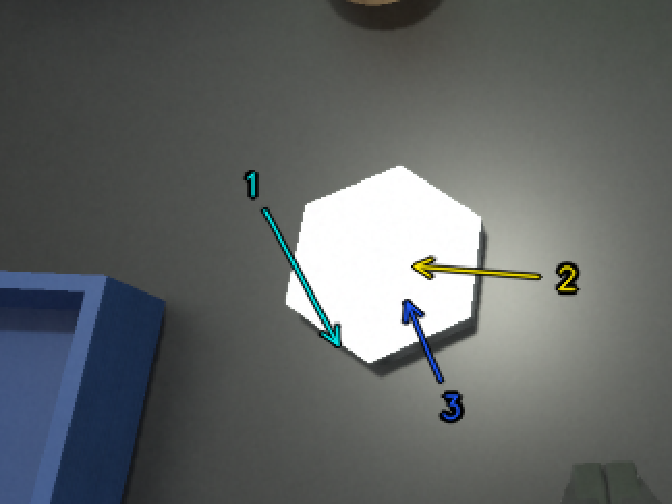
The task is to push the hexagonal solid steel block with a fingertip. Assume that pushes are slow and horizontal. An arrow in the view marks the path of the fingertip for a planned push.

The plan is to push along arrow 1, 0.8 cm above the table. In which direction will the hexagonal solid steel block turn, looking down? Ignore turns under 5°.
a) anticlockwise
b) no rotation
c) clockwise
a
